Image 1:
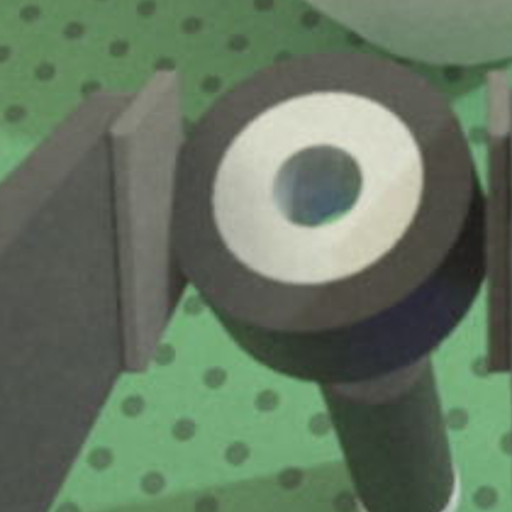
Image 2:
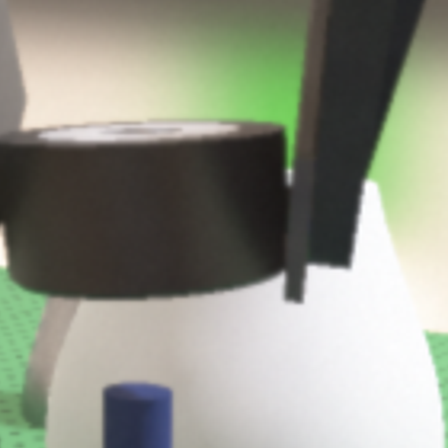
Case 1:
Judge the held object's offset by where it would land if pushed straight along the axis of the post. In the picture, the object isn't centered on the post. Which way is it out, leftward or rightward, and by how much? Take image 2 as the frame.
Rightward, 2 mm
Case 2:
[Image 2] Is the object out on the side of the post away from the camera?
No
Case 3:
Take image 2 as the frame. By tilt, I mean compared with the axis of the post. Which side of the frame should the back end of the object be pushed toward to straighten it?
Right
